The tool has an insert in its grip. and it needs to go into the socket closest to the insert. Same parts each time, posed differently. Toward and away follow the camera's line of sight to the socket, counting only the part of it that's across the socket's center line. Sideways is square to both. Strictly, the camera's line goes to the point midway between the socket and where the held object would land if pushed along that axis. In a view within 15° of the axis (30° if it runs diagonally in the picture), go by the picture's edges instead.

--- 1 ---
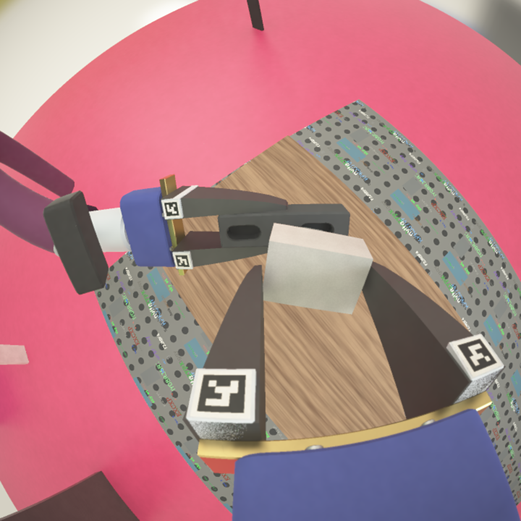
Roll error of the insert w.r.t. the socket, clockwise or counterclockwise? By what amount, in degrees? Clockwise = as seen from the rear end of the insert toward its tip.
10° clockwise
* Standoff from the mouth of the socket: 4.3 mm

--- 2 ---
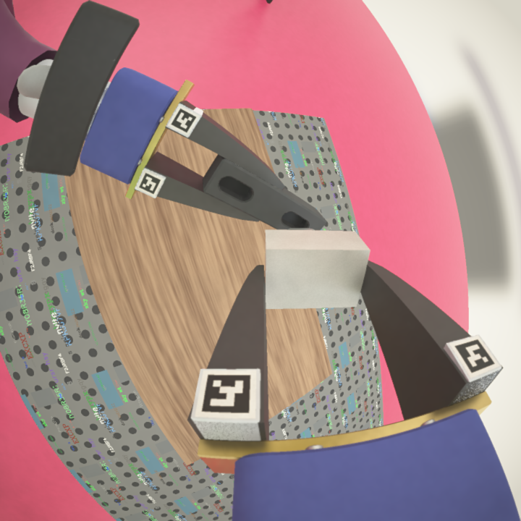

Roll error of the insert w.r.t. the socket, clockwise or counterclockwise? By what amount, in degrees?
35° counterclockwise

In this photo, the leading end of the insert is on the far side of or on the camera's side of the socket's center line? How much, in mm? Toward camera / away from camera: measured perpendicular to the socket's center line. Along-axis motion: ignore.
0.8 mm to the far side
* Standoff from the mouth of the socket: 14.9 mm

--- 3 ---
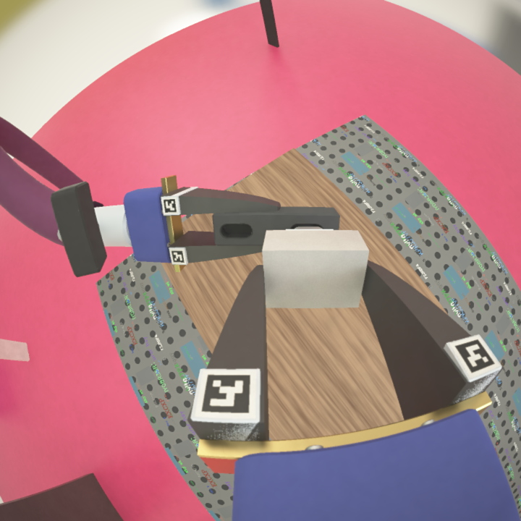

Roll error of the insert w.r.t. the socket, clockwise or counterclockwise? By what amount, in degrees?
1° counterclockwise

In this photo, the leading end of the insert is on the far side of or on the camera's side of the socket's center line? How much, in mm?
2.4 mm to the camera's side

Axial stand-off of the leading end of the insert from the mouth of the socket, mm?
Unclear from this far: about 0 to 13 mm. A closer look would settle it.

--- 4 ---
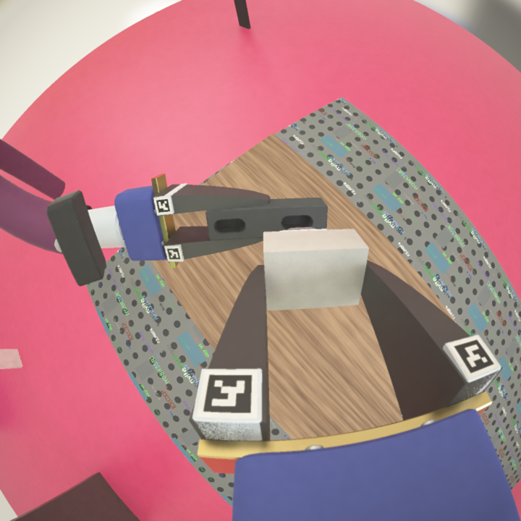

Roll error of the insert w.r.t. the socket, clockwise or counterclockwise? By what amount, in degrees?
0°

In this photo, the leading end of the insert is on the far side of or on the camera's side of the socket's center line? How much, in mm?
0.5 mm to the camera's side
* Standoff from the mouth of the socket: 24.6 mm

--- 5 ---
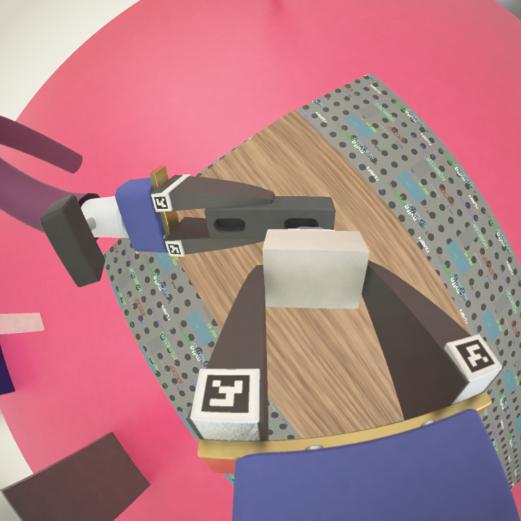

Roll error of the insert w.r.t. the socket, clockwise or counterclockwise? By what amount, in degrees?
0°

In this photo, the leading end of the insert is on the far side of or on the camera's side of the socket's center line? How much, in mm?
3.0 mm to the far side
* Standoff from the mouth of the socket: 7.3 mm

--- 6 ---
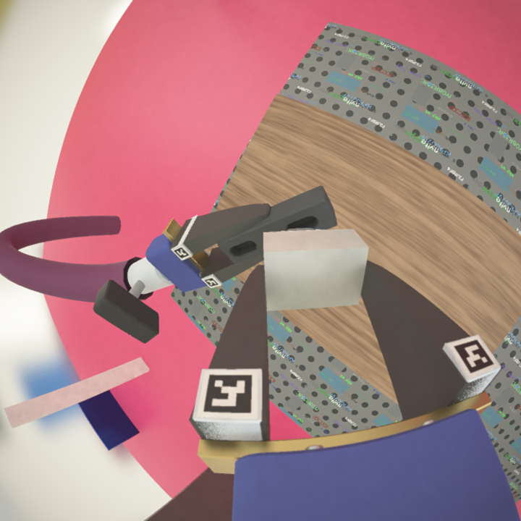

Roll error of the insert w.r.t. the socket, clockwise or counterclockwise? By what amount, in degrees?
27° clockwise

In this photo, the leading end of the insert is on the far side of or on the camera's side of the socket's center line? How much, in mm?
1.3 mm to the camera's side
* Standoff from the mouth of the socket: 12.5 mm

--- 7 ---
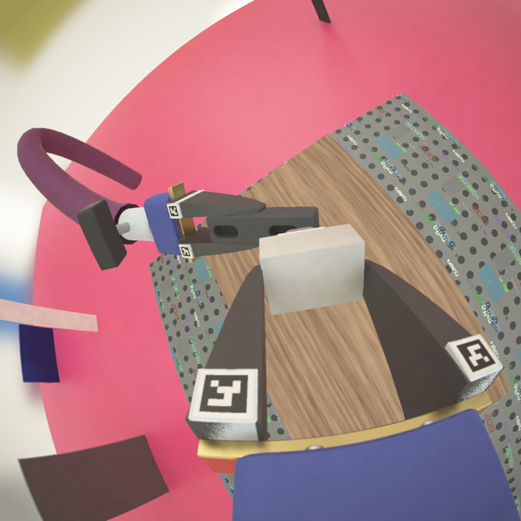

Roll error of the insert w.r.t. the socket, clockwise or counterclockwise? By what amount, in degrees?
2° counterclockwise

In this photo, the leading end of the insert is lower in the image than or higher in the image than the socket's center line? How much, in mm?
9.1 mm higher
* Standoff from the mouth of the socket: 15.7 mm

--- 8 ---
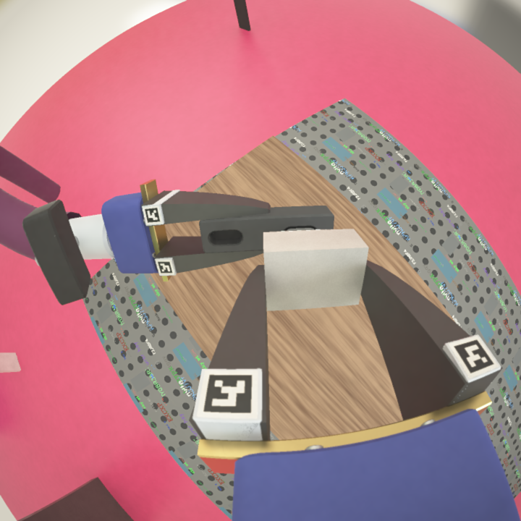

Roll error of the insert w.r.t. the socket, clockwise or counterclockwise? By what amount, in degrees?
0°

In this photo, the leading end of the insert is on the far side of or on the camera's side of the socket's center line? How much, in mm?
0.0 mm
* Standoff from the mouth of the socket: 0.1 mm
